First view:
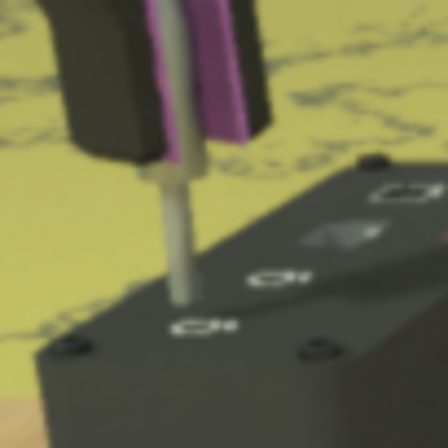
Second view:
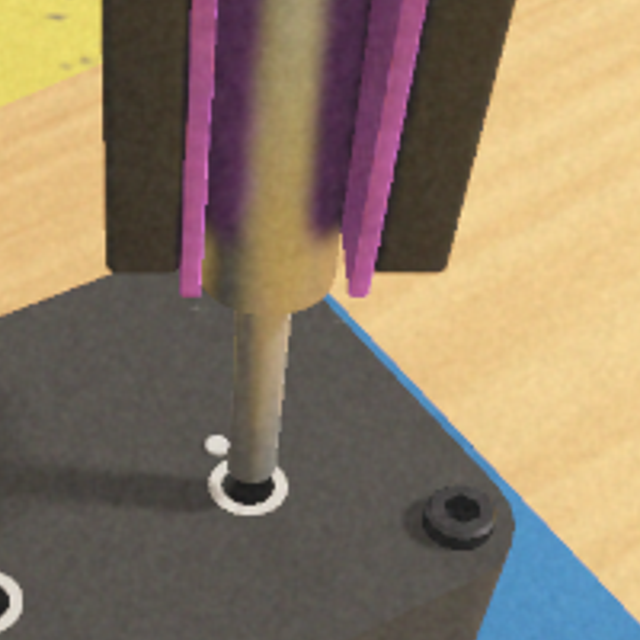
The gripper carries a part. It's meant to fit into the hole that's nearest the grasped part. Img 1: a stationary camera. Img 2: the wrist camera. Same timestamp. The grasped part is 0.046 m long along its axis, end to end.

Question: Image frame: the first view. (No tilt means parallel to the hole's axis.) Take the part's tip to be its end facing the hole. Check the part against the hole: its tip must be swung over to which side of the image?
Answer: Right

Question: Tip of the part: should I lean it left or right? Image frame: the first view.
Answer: Right.

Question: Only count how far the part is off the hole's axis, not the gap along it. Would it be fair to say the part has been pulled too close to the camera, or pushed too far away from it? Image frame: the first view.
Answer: pushed

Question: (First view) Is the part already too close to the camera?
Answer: No

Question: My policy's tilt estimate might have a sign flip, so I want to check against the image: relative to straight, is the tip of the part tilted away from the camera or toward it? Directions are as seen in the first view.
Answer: The tip is tilted away from the camera.

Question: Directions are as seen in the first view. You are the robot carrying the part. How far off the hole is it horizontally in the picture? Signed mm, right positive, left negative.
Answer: -0.8 mm
